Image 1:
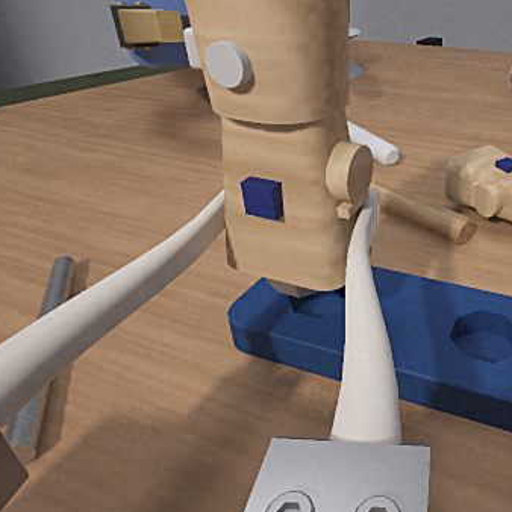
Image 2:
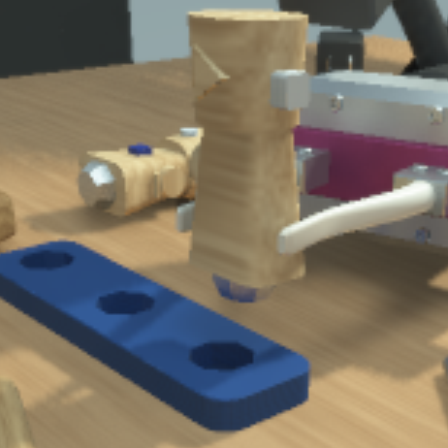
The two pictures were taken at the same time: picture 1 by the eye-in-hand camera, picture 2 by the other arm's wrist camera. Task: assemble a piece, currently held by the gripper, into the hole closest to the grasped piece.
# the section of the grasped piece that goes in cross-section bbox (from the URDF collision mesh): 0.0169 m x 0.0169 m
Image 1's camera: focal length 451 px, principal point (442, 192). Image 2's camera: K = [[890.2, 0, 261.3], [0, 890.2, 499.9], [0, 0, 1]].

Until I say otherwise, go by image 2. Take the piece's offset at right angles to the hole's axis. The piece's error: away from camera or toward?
Away from the camera.

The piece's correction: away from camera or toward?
Toward the camera.

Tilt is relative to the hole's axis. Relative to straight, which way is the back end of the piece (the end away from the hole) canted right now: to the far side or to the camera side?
Far side

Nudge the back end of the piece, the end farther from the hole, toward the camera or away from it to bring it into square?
Toward the camera

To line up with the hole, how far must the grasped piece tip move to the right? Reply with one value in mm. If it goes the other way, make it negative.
-6.5

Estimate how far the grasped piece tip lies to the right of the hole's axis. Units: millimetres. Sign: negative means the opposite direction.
6.5

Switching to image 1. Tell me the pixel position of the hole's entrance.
(322, 295)

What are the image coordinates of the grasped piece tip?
(304, 278)

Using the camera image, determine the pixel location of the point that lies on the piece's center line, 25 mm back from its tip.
(293, 184)

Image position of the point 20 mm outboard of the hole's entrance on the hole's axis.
(316, 231)

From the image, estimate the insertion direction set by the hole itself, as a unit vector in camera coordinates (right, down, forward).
[-0.03, 0.90, 0.44]

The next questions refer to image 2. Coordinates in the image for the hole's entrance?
(221, 355)

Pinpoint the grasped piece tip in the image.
(245, 293)

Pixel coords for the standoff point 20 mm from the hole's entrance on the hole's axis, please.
(220, 284)

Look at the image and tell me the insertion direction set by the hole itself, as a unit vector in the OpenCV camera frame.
[-0.02, 0.82, 0.58]

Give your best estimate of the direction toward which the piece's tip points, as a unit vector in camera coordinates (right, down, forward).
[-0.02, 0.84, 0.54]

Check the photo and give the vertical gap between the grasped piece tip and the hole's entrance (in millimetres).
13.8

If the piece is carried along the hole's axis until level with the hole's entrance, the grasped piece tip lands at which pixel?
(245, 341)

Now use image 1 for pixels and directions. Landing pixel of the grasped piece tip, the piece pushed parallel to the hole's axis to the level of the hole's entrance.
(310, 323)

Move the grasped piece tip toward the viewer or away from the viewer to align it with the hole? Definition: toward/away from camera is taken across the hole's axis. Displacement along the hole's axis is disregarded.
away

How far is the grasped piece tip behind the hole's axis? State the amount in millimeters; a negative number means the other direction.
-10.3

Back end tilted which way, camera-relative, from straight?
Toward the camera.

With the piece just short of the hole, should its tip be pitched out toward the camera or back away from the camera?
Out toward the camera
